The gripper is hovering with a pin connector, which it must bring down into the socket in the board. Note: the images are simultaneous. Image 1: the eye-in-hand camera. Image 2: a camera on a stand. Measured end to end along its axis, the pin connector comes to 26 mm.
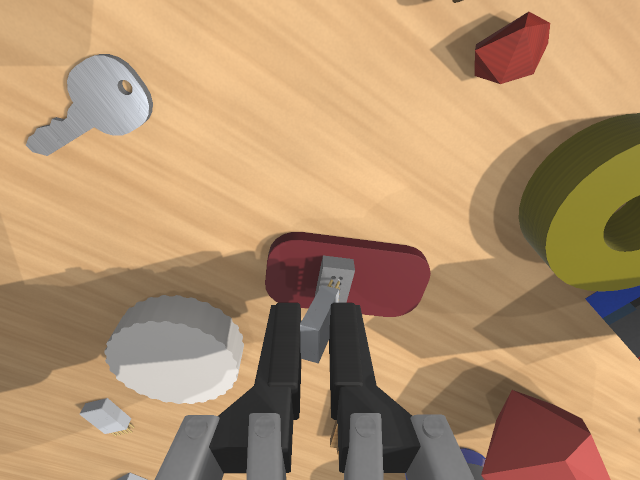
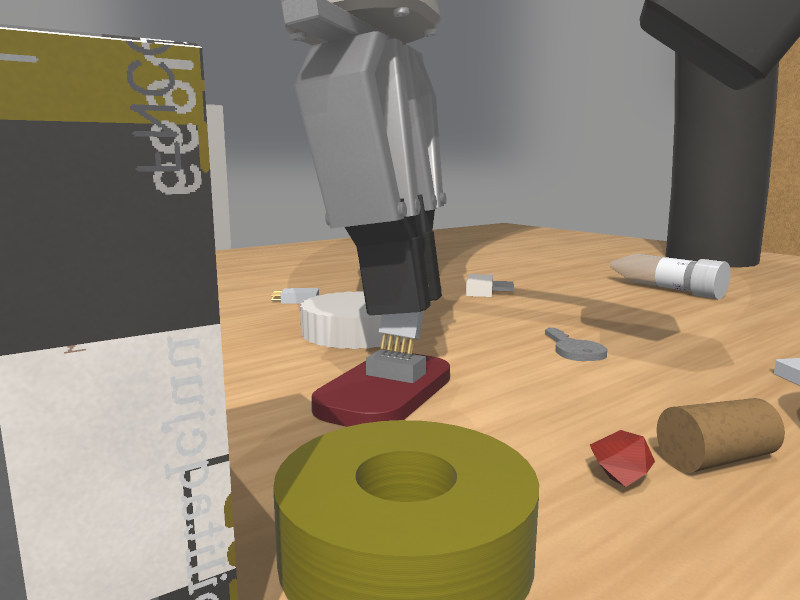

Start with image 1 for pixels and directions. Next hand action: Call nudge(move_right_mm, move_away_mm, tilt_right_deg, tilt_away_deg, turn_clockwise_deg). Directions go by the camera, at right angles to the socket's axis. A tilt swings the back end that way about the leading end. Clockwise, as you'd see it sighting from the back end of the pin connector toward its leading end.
nudge(0.0, 0.0, 19, 6, 8)
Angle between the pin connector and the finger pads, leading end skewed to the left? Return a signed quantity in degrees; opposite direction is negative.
-19
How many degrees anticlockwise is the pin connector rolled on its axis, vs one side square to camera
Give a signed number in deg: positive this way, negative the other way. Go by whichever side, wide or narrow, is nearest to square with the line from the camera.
18
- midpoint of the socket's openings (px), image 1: (334, 288)
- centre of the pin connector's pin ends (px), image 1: (334, 293)
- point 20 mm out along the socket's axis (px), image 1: (336, 331)
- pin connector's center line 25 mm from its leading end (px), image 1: (310, 342)
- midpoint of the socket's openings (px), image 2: (396, 357)
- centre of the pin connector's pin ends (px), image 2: (396, 351)
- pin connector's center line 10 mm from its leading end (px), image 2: (400, 324)
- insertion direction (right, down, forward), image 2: [0.00, 0.97, 0.23]
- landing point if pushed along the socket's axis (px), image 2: (396, 357)
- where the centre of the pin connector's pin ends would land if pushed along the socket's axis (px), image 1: (334, 288)
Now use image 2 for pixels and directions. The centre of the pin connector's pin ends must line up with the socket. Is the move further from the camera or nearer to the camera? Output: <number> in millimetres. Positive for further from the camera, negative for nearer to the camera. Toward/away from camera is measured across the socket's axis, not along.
0.0
